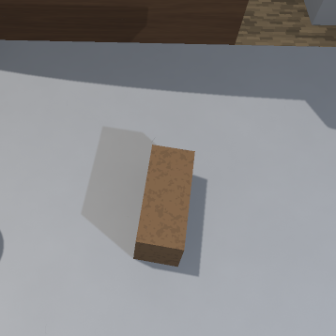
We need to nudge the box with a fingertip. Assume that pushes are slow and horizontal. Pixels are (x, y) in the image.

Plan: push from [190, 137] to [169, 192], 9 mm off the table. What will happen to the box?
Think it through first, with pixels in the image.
In the image, it goes mostly down.
The center of mass is at [164, 204]. Projected to the push's height, it's at [163, 208].
The push's line passes through the center of mass.
Pushing down, through the center of mass, slides it with almost no turn.
Answer: It slides along with almost no turn.
